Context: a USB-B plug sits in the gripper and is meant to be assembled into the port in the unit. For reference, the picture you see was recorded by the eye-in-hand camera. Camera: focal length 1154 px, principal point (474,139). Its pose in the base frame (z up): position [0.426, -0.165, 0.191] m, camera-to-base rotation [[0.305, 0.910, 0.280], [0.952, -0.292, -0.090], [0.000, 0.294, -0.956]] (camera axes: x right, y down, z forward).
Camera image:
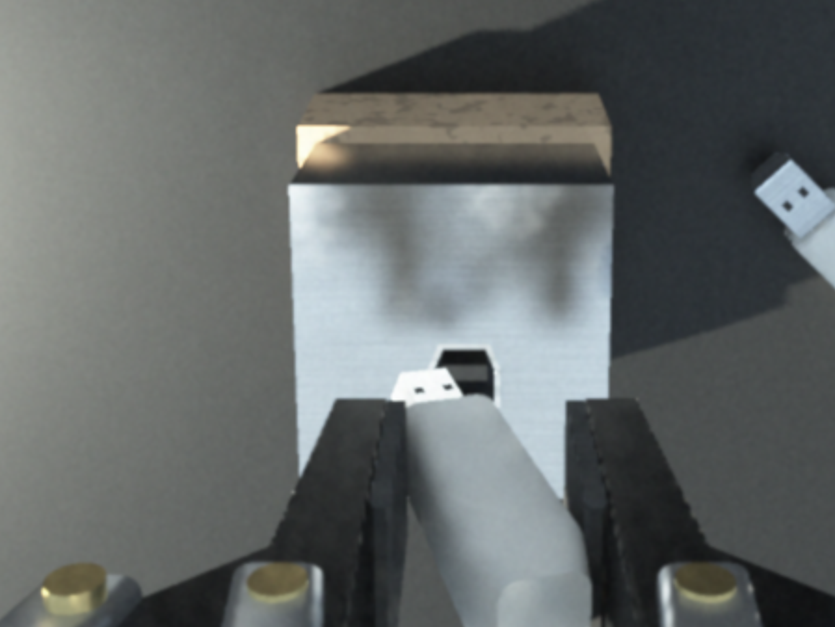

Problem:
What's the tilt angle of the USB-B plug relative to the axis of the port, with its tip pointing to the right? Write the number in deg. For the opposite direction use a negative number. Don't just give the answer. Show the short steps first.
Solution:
Tip at (423,397)
30 mm back along its center line: (491,520)
If it were straight, that would be at (410,529)
The difference has a component of 80.4 px to the right
At about 10.02 px/mm, that's 80.4 / 10.02 = 8.0 mm
Its back end leans asin(8.0 / 30) = 15° that way, so its tip points to the left
Answer: -15

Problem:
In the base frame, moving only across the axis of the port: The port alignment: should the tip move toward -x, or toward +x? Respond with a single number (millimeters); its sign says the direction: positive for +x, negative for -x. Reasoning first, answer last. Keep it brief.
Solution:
Move to the right ≈ 5.2 mm, along [0.36, 0.93, 0.00]
Move away from the viewer ≈ 3.7 mm, along [0.93, -0.36, 0.08]
x: 5.2 × 0.36 + 3.7 × 0.93 = 5.3 mm
Answer: 5.3

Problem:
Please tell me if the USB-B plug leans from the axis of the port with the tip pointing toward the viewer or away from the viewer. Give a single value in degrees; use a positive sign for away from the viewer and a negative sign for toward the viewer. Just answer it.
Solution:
1

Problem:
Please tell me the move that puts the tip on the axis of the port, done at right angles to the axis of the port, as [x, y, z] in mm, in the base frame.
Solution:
[5.4, 3.5, 0.3]

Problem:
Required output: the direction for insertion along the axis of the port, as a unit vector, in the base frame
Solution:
[0.08, -0.02, -1.00]

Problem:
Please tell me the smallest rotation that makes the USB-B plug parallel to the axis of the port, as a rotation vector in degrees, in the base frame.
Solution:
[15, -4, 1]

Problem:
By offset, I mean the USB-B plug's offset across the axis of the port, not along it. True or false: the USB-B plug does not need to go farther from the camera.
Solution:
False
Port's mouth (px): (464,375)
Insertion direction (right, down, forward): [0.00, -0.22, 0.98]
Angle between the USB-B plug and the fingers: 16°
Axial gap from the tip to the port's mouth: 15.6 mm
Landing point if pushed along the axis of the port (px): (428,348)
